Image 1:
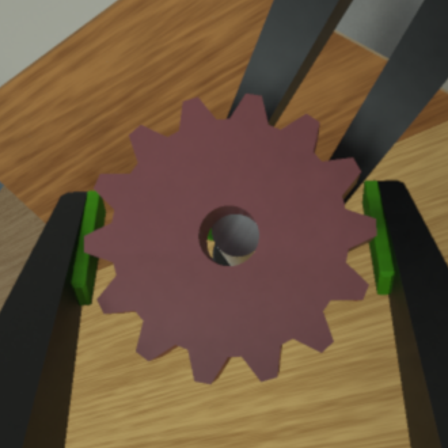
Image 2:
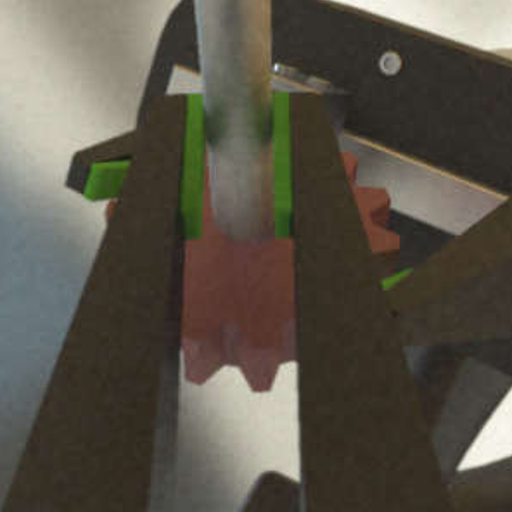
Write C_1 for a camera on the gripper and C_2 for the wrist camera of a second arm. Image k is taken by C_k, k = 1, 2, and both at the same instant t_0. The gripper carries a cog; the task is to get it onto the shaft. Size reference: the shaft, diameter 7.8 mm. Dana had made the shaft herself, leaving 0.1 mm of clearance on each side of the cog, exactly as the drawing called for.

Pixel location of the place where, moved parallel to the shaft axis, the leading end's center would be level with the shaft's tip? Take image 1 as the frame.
(235, 244)
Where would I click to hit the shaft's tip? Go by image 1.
(237, 230)
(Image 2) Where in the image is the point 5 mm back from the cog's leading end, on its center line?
(251, 248)
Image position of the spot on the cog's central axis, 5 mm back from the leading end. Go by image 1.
(231, 238)
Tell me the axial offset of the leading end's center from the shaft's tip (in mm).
3.6 mm
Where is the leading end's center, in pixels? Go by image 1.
(235, 242)
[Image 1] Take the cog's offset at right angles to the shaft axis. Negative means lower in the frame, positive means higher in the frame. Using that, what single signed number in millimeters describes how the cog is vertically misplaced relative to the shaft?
-2.0 mm
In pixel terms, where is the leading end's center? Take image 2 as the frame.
(251, 224)
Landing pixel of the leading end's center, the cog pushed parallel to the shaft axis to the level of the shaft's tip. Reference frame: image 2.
(250, 205)
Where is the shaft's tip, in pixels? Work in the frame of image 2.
(244, 215)
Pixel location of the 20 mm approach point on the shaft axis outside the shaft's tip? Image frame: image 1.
(232, 213)
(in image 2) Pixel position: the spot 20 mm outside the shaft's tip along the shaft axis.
(249, 314)
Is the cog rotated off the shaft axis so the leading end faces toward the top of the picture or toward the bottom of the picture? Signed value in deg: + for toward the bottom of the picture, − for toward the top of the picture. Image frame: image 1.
0
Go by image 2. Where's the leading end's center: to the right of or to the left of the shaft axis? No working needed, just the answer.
Right
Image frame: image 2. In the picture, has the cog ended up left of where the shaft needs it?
No
